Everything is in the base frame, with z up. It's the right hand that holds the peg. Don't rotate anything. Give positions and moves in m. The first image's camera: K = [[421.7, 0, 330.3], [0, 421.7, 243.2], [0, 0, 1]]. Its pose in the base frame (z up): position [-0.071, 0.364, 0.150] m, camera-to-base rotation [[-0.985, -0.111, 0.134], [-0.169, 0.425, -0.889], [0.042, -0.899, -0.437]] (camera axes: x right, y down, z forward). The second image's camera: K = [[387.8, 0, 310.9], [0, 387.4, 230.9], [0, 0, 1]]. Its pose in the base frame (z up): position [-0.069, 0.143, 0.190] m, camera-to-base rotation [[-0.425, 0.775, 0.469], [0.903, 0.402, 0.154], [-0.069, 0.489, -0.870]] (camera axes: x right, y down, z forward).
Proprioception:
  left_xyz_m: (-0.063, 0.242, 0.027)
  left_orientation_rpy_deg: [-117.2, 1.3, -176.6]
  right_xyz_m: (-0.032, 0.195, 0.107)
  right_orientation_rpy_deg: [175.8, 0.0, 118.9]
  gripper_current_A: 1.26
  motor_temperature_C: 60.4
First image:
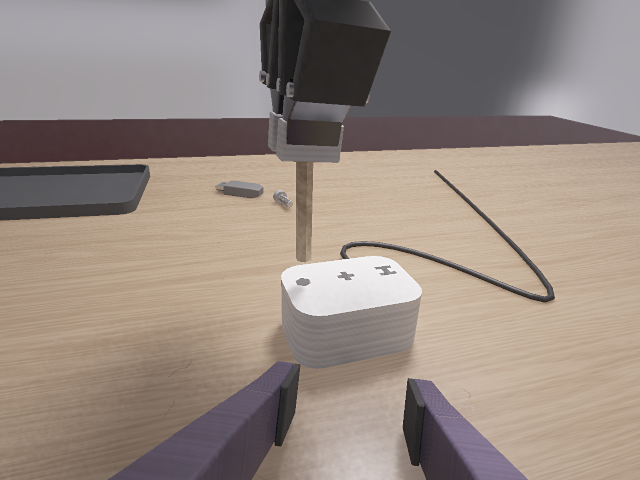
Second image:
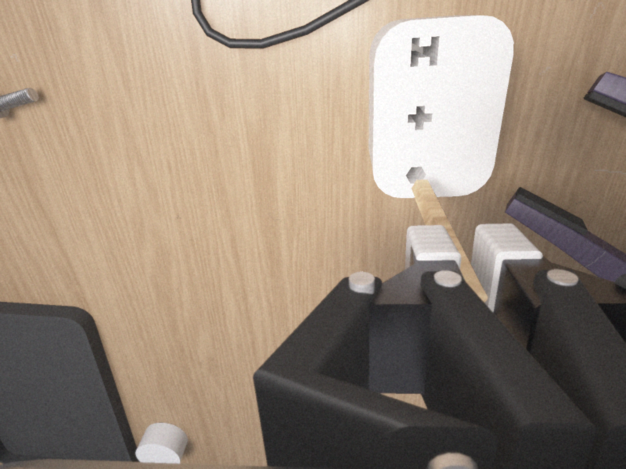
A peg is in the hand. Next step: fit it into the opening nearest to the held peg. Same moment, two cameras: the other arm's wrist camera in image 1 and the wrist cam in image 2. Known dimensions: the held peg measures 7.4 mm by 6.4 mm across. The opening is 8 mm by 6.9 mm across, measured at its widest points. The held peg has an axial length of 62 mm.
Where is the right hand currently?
(-0.032, 0.195, 0.107)
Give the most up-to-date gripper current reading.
1.26 A
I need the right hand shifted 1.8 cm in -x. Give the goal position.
(-0.050, 0.195, 0.107)
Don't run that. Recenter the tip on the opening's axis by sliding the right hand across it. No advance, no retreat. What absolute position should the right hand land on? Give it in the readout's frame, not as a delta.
(-0.032, 0.195, 0.107)
